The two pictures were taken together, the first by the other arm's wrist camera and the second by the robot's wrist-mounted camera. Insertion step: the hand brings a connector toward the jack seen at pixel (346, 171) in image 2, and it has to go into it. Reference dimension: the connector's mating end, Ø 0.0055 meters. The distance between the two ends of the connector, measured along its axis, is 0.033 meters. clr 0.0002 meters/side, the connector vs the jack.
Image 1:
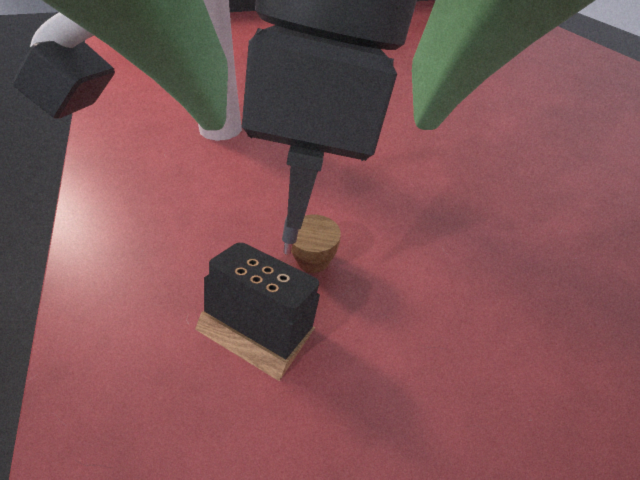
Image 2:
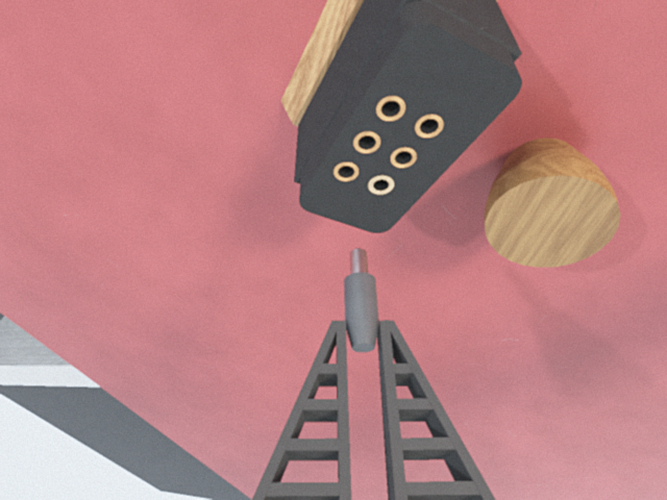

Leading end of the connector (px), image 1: [286, 253]
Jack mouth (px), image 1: [272, 287]
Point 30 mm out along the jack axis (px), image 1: [276, 254]
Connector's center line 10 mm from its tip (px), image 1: [288, 241]
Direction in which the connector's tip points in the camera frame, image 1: [-0.19, 0.82, 0.53]
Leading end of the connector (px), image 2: [358, 251]
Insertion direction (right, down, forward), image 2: [0.00, -0.80, 0.60]
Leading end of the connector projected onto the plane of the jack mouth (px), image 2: [355, 185]
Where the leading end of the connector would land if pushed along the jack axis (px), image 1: [281, 286]

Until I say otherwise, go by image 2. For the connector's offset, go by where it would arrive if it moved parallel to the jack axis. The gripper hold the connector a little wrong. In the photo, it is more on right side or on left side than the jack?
Right side

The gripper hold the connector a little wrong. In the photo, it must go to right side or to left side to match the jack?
Left side

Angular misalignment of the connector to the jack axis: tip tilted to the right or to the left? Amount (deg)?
0°

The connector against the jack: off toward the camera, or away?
away

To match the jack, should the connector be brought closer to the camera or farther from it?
Closer

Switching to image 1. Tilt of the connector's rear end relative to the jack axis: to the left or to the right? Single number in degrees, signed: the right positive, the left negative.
1
